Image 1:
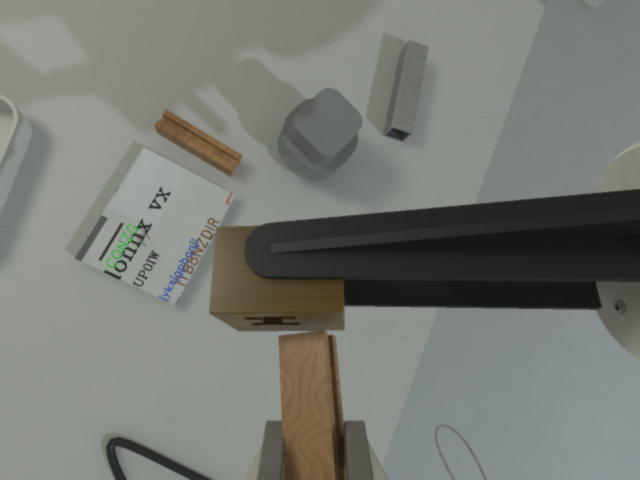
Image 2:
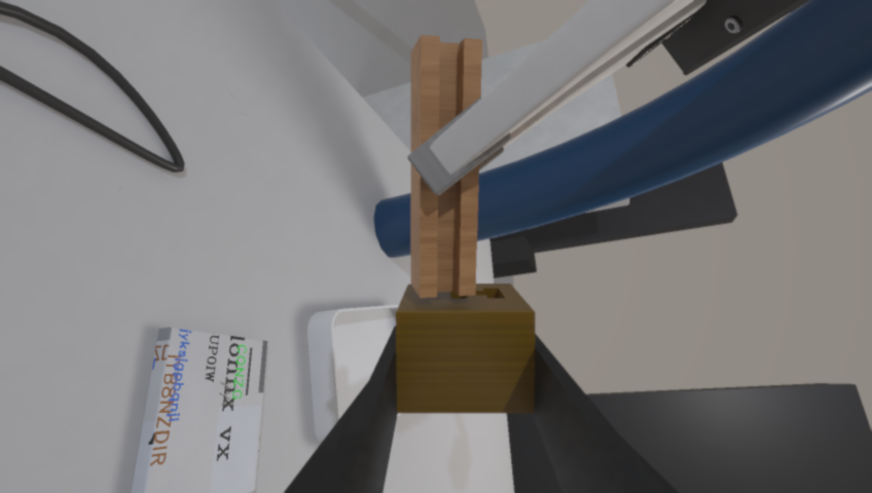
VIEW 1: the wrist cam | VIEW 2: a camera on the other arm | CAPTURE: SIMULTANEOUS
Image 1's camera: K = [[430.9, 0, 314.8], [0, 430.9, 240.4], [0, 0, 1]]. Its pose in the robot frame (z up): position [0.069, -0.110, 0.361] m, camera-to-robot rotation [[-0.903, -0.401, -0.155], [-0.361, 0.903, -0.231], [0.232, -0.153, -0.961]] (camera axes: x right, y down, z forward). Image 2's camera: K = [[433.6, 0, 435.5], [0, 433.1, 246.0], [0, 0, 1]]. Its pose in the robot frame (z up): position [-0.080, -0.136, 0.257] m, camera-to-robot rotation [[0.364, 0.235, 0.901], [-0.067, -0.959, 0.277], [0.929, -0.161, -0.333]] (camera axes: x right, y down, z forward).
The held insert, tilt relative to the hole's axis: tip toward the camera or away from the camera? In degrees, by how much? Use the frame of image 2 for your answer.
away, 4°
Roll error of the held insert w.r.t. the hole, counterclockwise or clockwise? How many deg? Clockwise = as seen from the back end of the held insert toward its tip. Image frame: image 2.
counterclockwise, 13°
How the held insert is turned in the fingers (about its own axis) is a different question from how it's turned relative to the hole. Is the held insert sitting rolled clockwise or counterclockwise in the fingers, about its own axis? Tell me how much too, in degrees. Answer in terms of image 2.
counterclockwise, 17°
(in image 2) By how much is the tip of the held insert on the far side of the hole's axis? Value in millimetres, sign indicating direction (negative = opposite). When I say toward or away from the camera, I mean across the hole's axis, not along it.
-10.9
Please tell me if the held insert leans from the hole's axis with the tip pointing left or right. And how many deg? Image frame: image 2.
left, 1°
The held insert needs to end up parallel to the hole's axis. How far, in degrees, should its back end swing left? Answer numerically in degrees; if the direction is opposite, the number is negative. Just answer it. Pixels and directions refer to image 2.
1
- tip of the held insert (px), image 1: (308,336)
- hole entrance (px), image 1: (272,321)
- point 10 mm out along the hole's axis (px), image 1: (271,353)
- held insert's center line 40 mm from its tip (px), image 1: (316,467)
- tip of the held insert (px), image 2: (441,288)
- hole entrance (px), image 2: (476,293)
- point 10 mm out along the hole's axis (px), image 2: (476,261)
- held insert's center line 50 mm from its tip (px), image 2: (444,108)
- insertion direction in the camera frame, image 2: [0.01, 1.00, 0.10]
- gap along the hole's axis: 3.4 mm
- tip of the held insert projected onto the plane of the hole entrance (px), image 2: (441,300)
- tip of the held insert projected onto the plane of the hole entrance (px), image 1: (308,325)
